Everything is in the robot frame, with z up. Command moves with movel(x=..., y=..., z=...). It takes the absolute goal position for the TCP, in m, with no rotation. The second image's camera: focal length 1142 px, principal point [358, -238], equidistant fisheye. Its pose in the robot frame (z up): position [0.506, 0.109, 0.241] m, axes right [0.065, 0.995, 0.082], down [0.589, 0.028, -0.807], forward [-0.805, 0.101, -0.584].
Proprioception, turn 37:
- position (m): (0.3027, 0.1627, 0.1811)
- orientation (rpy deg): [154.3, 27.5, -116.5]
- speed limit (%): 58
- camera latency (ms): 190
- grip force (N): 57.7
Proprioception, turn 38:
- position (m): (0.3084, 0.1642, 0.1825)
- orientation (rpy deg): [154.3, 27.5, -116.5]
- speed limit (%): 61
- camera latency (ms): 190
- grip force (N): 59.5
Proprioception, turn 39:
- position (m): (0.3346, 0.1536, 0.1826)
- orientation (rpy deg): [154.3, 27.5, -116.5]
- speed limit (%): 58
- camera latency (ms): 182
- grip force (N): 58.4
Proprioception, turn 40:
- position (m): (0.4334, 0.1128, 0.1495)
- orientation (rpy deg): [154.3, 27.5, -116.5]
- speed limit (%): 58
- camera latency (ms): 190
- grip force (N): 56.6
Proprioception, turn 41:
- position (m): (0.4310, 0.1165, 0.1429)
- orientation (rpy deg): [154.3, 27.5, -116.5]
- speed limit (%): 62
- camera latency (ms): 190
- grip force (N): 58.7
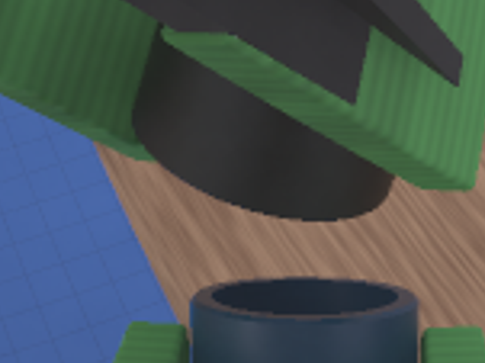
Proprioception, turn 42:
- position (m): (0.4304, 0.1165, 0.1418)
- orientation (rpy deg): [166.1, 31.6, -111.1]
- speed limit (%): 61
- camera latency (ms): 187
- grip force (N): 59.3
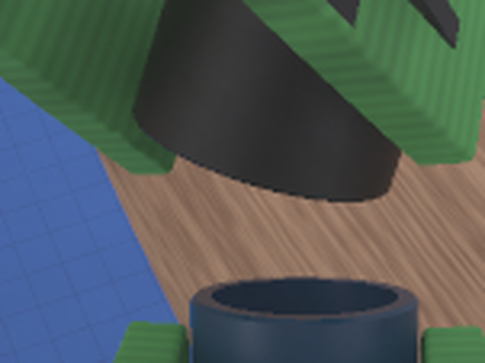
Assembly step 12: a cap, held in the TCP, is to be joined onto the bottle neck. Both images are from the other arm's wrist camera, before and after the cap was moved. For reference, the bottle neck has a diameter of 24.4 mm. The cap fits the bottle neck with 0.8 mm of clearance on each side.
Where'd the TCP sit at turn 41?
(0.4310, 0.1165, 0.1429)
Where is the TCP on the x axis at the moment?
0.4304 m
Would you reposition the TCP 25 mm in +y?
movel(x=0.4304, y=0.1415, z=0.1418)
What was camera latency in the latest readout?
187 ms
